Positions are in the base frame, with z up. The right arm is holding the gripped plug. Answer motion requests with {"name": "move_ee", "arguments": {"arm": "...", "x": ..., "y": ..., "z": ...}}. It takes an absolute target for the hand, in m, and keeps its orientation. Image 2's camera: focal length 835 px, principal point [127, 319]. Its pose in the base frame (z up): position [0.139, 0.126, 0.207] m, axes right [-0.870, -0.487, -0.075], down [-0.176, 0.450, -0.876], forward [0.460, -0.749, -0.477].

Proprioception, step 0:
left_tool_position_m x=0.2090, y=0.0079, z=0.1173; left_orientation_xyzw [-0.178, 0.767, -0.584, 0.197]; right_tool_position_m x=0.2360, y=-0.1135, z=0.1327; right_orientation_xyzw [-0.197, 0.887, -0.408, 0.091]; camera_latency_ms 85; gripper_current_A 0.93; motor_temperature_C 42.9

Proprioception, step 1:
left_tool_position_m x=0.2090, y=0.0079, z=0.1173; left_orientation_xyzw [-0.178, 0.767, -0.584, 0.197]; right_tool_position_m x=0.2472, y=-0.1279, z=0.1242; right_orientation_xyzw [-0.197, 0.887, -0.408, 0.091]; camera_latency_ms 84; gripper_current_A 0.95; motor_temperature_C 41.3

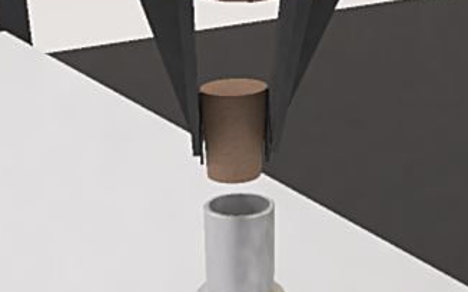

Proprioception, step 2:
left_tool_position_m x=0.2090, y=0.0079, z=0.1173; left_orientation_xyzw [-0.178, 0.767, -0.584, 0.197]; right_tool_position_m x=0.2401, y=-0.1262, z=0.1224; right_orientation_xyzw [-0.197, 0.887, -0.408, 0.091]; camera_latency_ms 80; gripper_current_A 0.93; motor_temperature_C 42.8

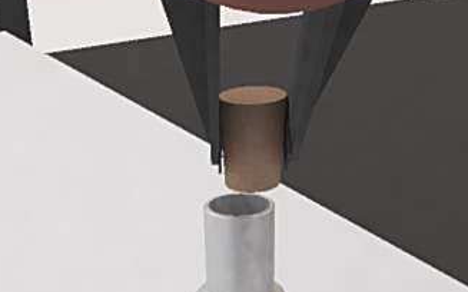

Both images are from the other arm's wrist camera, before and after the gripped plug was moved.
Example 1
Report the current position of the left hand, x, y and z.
x=0.2090, y=0.0079, z=0.1173
